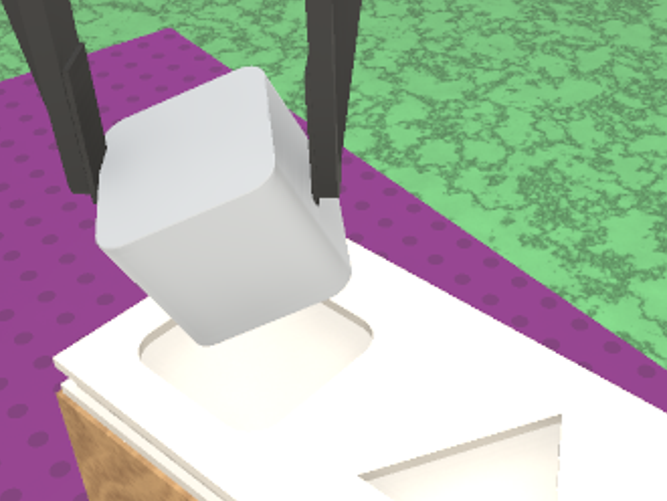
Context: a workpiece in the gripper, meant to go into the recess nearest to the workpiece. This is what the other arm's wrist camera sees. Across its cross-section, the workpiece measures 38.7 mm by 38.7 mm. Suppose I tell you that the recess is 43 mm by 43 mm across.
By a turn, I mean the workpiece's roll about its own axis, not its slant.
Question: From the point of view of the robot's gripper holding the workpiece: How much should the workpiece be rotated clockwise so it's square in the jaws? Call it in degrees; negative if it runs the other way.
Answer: 12
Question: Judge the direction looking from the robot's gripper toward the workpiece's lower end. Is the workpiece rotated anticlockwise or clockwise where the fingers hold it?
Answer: anticlockwise
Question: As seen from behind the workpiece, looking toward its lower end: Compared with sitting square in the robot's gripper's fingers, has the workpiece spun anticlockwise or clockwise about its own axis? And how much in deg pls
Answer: anticlockwise, 12°
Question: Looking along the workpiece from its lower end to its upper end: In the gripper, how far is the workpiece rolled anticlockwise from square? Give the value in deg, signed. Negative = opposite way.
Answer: -12
